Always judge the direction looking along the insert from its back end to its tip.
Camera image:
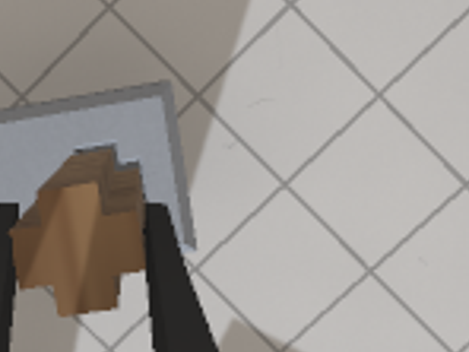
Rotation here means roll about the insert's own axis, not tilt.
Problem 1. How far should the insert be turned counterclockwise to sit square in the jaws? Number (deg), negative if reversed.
-10

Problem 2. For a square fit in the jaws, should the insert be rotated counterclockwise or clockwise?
clockwise
